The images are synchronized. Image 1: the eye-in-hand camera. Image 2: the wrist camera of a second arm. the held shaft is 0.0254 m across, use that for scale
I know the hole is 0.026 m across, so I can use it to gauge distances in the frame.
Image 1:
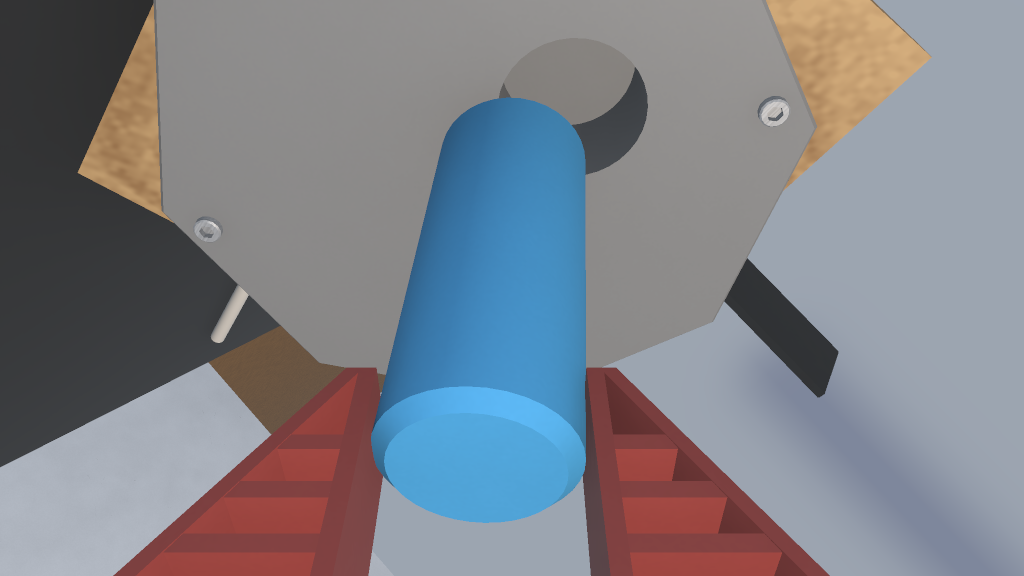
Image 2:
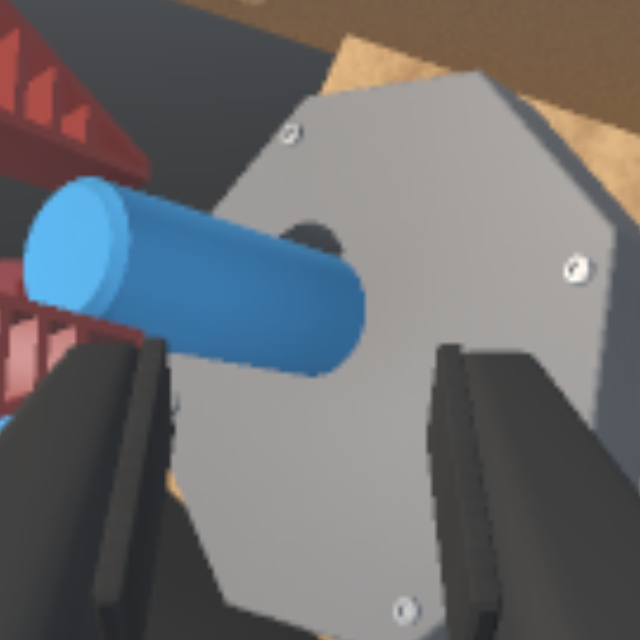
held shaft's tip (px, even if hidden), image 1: [513, 156]
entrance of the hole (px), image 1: [572, 111]
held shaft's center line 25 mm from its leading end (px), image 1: [503, 245]
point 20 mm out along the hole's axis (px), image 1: [578, 170]
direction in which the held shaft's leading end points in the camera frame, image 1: [0.07, -0.67, 0.74]
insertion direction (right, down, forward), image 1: [0.02, -0.63, 0.78]
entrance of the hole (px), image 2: [299, 280]
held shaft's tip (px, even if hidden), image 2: [321, 316]
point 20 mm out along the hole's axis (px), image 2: [233, 259]
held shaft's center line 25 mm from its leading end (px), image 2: [241, 296]
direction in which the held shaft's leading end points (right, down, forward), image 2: [0.62, 0.16, 0.77]
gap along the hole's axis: 2 mm
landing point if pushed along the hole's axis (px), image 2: [328, 318]
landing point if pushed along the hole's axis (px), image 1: [513, 150]

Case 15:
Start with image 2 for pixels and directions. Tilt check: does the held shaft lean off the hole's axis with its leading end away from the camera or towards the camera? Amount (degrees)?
4.3° away

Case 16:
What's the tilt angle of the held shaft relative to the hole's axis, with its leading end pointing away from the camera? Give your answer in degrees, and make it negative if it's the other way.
+4.3

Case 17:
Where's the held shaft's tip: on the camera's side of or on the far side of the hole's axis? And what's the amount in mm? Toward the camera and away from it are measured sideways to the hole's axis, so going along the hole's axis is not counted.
11 mm to the camera's side

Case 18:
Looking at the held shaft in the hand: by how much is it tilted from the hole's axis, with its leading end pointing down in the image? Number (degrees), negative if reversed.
-1.3

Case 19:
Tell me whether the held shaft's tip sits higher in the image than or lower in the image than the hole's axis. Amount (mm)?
6 mm lower

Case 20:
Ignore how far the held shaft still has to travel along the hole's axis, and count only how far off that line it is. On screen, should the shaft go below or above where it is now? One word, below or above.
above
